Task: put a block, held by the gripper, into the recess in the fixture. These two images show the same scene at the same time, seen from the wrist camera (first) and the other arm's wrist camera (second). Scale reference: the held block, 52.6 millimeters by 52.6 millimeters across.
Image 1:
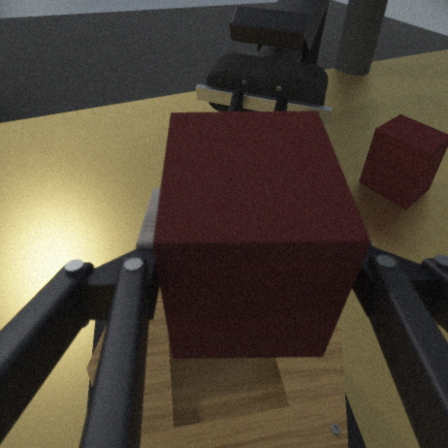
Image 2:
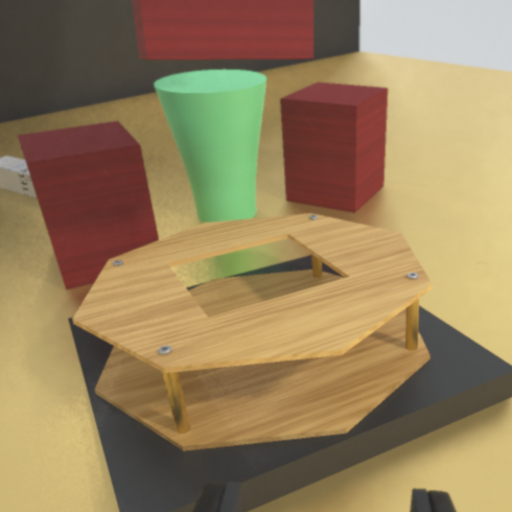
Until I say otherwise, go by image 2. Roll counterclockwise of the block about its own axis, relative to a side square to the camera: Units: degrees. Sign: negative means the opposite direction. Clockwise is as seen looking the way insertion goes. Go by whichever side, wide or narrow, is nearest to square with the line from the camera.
9.4

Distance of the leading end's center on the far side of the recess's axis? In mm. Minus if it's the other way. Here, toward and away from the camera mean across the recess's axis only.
8.2

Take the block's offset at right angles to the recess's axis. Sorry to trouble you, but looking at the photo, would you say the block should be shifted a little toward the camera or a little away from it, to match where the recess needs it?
toward

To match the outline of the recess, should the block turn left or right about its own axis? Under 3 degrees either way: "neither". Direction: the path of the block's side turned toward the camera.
right

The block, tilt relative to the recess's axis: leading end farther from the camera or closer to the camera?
closer

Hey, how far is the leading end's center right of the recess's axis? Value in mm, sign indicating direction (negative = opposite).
-2.1

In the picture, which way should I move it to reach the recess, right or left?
right
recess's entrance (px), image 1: (222, 351)
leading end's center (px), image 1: (242, 284)
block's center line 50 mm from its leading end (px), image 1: (248, 204)
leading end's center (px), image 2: (220, 58)
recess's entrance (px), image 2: (254, 269)
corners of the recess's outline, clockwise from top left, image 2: (167, 263), (288, 233), (350, 276), (208, 317)
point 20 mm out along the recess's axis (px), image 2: (248, 223)
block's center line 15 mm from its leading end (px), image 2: (216, 10)
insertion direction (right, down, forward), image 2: [0.06, 0.87, 0.48]
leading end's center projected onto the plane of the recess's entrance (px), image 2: (248, 262)
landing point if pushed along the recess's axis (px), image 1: (224, 368)

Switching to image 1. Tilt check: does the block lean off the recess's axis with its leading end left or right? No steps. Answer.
right

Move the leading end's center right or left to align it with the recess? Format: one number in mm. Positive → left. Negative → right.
2.8

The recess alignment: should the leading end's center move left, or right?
left
